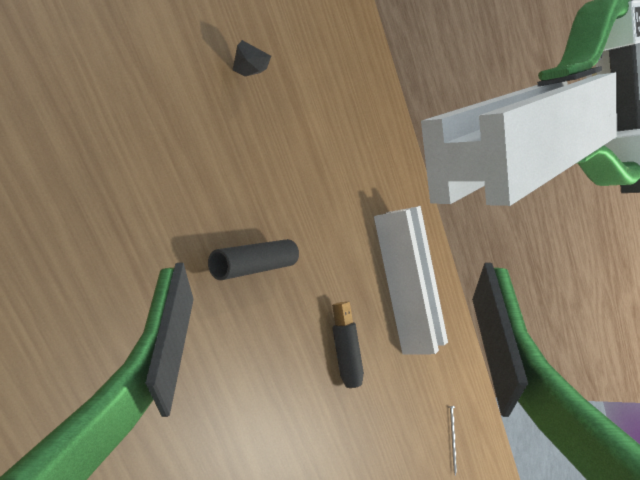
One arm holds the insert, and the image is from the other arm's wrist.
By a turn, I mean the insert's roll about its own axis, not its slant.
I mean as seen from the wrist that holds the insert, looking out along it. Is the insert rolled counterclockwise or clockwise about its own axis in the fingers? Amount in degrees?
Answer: counterclockwise, 4 deg
